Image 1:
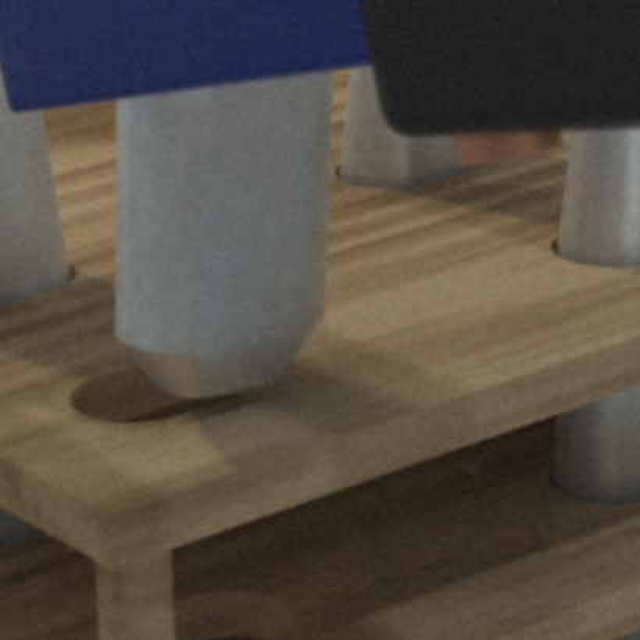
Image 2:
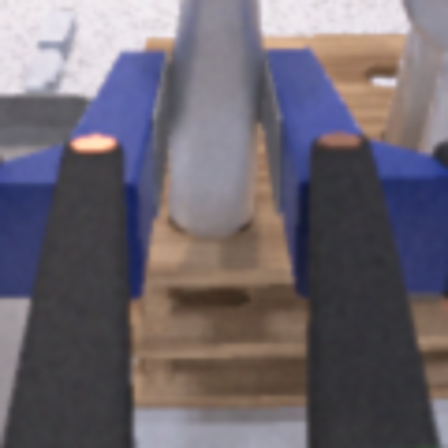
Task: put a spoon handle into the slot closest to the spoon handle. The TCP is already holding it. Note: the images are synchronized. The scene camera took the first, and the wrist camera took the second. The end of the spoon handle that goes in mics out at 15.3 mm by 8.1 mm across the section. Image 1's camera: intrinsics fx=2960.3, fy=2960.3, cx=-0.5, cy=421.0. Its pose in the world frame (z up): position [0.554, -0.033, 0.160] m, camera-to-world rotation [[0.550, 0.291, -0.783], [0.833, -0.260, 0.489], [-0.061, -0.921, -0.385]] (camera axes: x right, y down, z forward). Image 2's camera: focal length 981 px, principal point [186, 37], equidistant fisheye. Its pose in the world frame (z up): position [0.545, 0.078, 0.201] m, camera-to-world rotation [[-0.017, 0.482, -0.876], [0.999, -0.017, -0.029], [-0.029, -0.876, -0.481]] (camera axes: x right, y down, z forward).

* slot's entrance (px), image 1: [179, 383]
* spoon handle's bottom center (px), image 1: [220, 377]
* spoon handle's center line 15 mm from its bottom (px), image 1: [224, 162]
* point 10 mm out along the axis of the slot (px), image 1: [173, 245]
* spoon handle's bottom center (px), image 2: [210, 227]
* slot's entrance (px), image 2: [211, 218]
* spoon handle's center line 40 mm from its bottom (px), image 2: [218, 38]
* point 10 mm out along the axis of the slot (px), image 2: [210, 176]
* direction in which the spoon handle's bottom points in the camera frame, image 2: [-0.02, 0.87, 0.50]
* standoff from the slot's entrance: 1.9 mm
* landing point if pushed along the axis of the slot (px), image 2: [210, 235]
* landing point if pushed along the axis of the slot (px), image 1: [220, 404]
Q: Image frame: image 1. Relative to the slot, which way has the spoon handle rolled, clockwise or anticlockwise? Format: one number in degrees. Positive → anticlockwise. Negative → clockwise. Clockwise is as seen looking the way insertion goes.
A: 0.0
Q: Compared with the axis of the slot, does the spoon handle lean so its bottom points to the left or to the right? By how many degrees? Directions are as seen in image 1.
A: left, 2.9 degrees
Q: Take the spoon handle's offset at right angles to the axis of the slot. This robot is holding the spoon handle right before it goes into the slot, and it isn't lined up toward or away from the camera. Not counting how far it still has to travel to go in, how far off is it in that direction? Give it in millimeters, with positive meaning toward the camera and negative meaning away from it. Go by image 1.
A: +4.1 mm
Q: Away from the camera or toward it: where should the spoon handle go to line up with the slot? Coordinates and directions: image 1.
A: Away from it
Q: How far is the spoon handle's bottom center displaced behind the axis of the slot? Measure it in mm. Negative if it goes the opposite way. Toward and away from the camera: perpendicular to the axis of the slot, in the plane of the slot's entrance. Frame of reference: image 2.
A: -4.9
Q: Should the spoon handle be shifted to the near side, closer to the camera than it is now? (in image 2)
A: No
